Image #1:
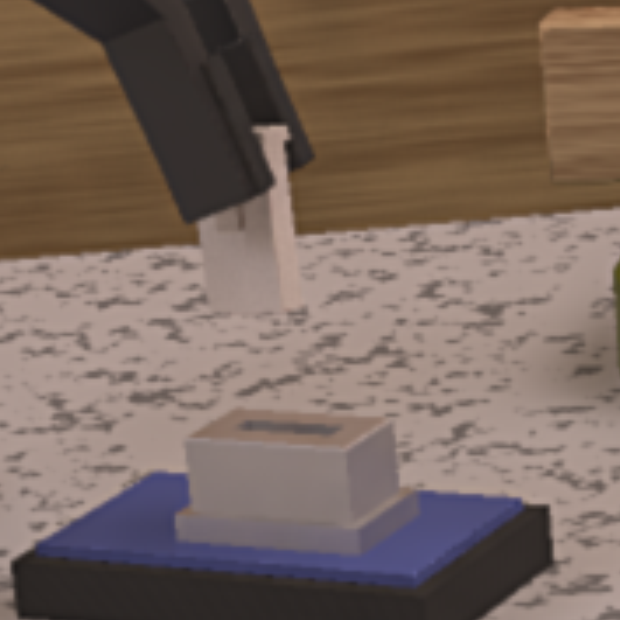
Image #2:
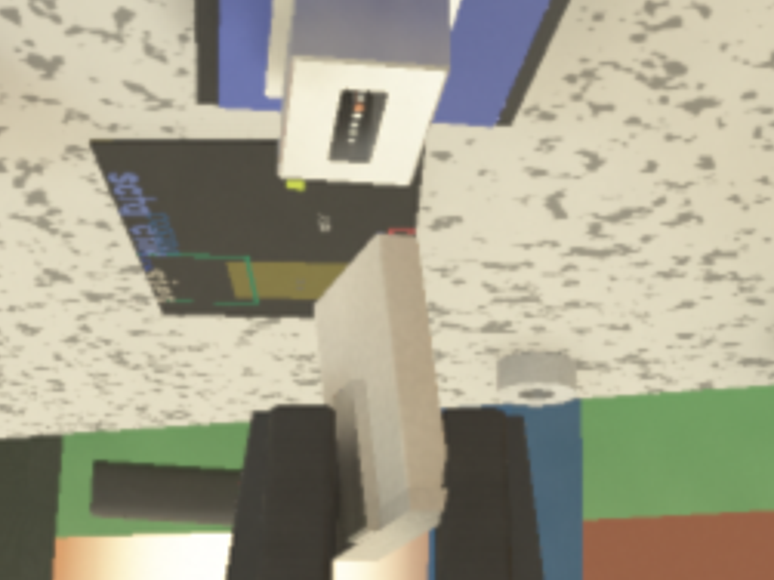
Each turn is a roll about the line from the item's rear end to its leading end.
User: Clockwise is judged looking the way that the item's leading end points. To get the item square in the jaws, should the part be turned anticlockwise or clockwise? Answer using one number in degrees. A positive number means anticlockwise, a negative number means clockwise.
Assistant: 24
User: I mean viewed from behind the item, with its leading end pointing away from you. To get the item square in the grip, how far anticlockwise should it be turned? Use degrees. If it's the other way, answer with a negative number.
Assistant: 24
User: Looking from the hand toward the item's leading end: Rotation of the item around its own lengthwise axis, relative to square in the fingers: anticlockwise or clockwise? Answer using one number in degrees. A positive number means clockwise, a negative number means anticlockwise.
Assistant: 24
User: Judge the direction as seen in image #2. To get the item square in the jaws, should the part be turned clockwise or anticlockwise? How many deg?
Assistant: Anticlockwise, 24 degrees
